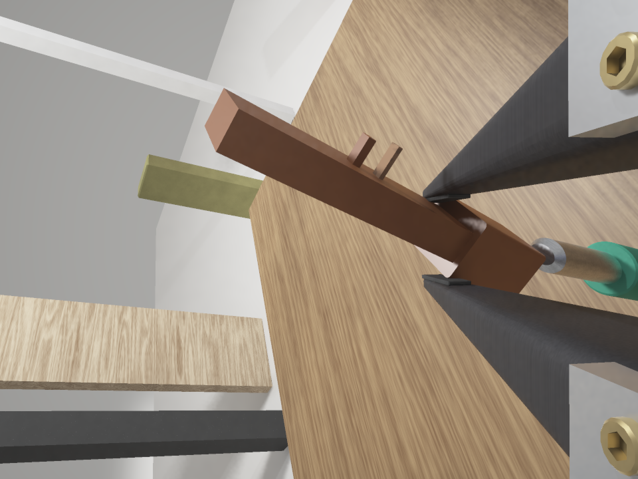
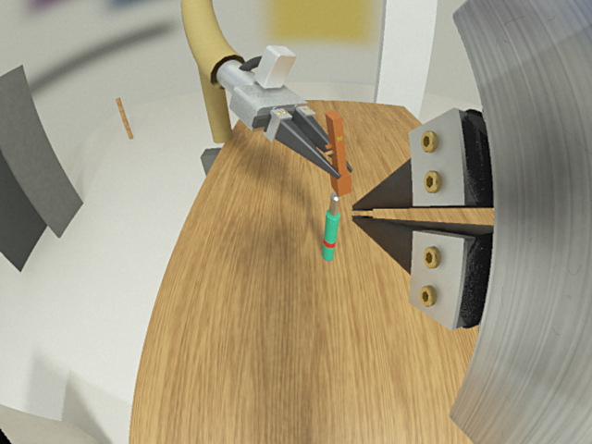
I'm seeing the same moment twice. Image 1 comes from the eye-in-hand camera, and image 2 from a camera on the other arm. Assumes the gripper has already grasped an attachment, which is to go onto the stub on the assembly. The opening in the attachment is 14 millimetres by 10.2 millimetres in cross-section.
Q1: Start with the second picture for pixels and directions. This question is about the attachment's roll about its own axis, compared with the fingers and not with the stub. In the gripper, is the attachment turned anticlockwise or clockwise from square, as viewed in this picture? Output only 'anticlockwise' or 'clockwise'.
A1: clockwise
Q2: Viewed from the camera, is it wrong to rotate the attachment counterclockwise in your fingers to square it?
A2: No
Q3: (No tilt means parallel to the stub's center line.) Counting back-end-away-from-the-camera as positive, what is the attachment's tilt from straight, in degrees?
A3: -7 degrees
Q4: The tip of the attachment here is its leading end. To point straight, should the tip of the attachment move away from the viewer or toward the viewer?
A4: toward
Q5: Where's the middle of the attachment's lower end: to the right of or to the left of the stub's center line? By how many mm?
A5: right, 6.1 mm
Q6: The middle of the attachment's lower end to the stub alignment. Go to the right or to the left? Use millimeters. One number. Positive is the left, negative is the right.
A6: +6.1
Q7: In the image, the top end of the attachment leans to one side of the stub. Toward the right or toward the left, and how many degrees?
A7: Toward the left, 9°
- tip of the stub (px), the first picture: (542, 254)
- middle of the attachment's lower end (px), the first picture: (504, 263)
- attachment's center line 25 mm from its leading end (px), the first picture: (445, 232)
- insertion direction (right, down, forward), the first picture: [0.88, 0.16, 0.46]
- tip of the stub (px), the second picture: (335, 195)
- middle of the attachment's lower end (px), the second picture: (341, 188)
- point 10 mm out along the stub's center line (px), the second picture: (335, 188)
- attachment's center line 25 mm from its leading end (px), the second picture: (339, 171)
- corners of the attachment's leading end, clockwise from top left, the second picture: (331, 185), (344, 181), (352, 192), (338, 197)
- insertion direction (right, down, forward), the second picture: [0.01, 0.71, 0.71]
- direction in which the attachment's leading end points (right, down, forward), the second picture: [0.18, 0.63, 0.75]
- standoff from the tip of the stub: 8.9 mm
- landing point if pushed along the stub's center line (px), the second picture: (340, 195)
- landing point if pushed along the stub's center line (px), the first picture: (526, 267)
